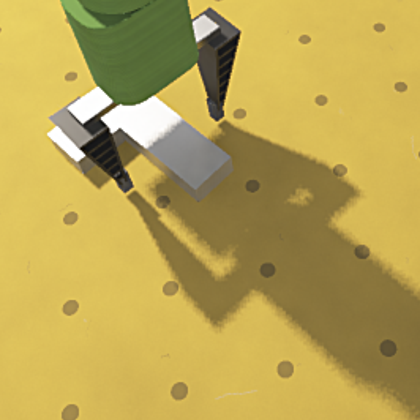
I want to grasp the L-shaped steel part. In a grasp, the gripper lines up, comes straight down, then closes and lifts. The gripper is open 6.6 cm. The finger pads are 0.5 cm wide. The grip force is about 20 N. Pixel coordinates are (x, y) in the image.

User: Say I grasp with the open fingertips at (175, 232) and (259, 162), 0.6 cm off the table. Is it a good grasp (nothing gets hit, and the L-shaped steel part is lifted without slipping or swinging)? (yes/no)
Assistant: no
